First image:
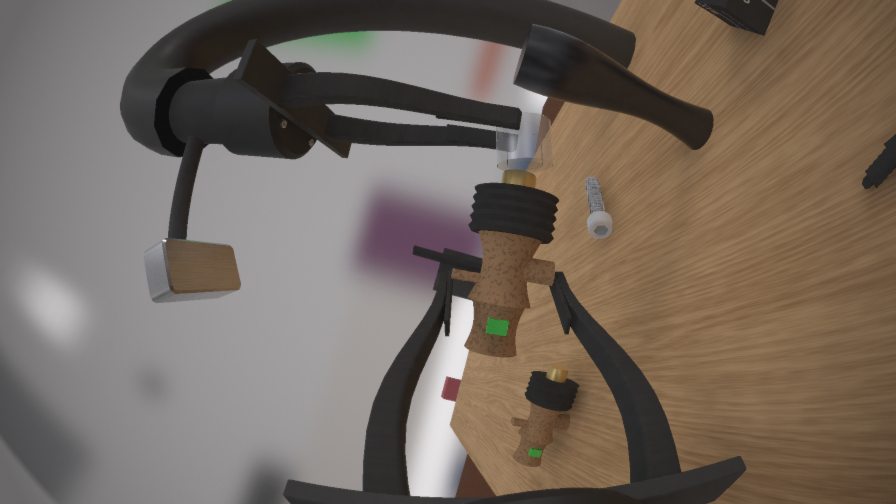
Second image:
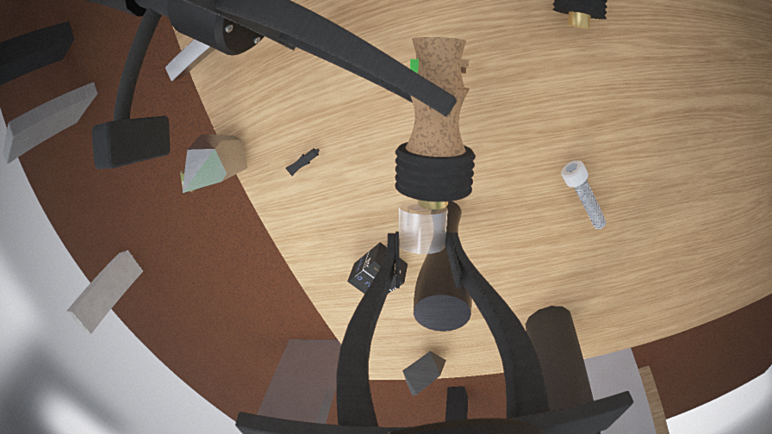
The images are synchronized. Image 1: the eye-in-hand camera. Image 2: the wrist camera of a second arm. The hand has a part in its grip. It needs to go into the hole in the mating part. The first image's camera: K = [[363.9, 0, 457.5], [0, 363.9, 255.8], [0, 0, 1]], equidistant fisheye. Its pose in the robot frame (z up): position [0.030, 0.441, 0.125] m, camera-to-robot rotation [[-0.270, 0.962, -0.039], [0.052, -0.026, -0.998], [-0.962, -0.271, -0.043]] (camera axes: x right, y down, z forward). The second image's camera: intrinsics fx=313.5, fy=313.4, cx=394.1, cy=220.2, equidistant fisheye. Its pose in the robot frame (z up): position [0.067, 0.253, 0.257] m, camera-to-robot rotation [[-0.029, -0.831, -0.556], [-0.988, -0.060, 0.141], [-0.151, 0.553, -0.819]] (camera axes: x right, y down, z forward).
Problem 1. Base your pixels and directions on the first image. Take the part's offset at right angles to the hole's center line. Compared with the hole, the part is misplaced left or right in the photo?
Left
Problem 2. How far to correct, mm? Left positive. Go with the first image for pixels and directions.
-2.9 mm
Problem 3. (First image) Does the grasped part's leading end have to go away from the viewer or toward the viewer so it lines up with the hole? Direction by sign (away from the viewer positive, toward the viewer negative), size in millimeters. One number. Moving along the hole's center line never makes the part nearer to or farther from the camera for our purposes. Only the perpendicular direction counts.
-4.9
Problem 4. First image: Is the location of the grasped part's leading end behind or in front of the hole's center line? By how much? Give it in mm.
behind, 4.9 mm
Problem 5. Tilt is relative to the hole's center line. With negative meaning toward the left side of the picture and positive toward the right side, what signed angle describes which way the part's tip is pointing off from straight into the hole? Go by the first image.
+10°
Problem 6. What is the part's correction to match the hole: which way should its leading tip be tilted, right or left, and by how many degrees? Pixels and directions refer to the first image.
Left, 10 degrees
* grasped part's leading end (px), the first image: (519, 174)
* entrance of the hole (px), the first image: (525, 165)
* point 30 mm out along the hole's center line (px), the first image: (526, 223)
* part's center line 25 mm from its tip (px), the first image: (512, 220)
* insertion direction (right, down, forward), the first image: [0.00, -1.00, 0.03]
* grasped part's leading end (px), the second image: (432, 203)
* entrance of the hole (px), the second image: (423, 207)
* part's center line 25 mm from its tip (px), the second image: (434, 163)
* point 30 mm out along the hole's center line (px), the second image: (425, 157)
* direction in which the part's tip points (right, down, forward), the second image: [0.00, 0.88, 0.47]
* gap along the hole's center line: 3.4 mm
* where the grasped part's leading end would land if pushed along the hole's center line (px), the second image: (432, 208)
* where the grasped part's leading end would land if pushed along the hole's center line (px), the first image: (519, 168)
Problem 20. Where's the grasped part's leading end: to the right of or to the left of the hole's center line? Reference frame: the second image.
right
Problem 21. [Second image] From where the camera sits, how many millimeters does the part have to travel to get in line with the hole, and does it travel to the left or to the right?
5.4 mm, to the left
